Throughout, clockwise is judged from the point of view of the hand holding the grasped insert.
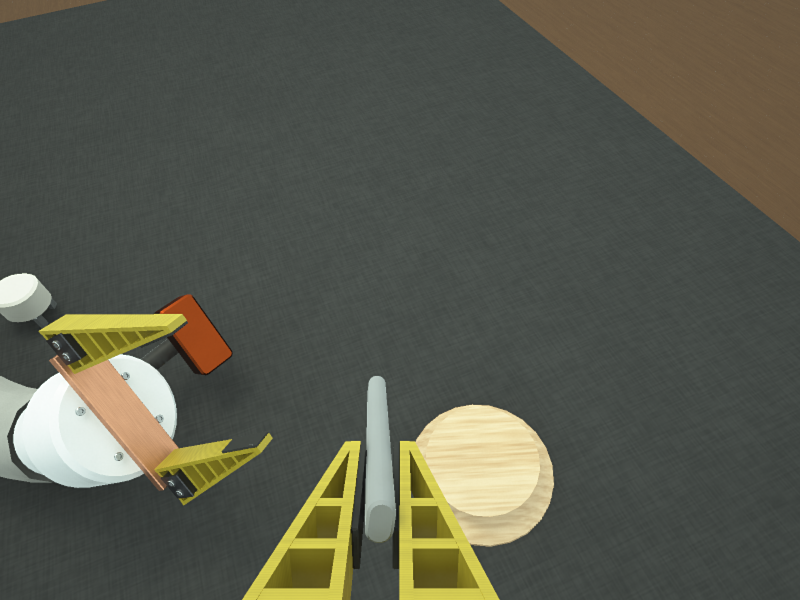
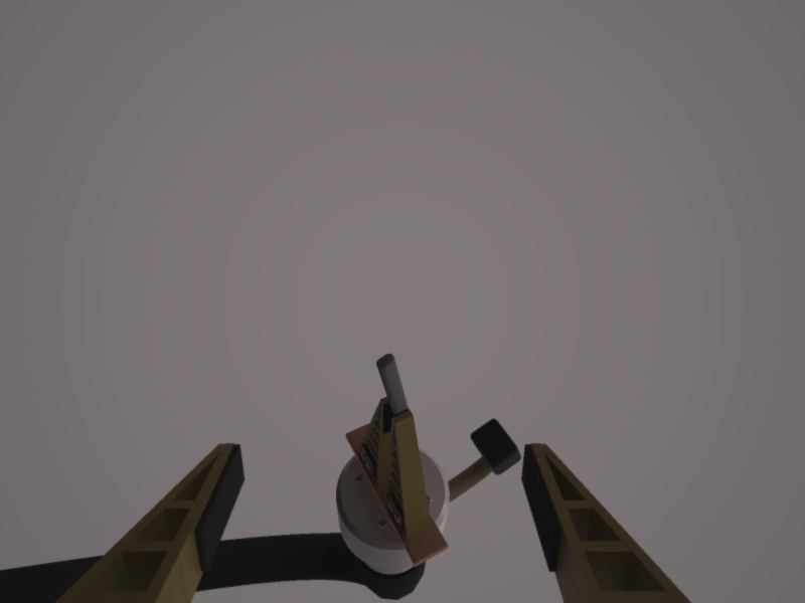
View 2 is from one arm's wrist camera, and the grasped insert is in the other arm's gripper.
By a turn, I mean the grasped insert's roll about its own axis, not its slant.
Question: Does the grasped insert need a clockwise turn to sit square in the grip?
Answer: no
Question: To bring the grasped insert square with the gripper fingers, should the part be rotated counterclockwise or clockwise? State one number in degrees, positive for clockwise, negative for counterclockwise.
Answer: -8
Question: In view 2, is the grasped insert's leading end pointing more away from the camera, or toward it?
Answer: toward
